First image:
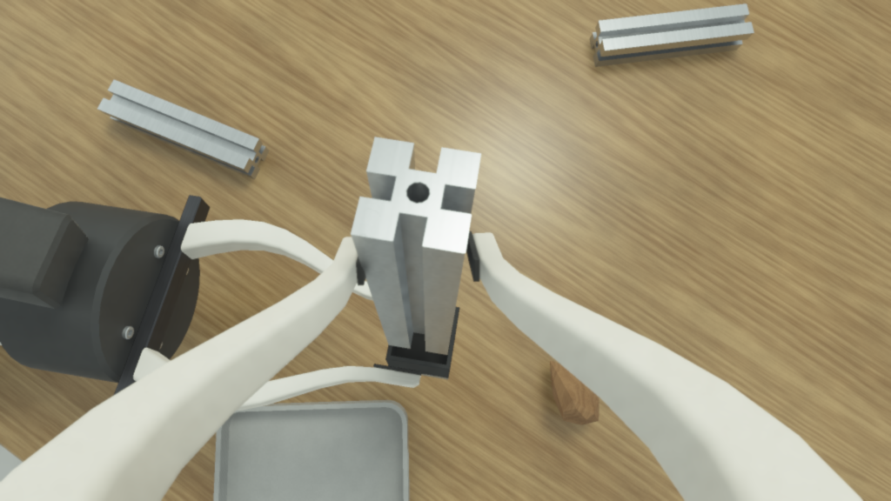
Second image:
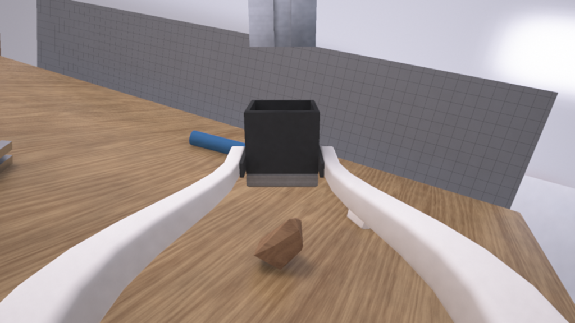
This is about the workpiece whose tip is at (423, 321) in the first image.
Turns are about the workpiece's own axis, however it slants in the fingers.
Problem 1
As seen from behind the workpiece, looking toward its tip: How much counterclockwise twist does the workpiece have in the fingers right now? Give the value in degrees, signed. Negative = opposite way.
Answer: -12
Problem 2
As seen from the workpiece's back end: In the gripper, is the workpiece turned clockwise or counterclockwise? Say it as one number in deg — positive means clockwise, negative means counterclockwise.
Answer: 12
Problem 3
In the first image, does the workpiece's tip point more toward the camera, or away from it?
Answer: away
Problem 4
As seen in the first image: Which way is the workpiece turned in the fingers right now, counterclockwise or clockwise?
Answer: clockwise
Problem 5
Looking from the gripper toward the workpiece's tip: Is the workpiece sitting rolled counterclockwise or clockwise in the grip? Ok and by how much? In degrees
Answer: clockwise, 12°
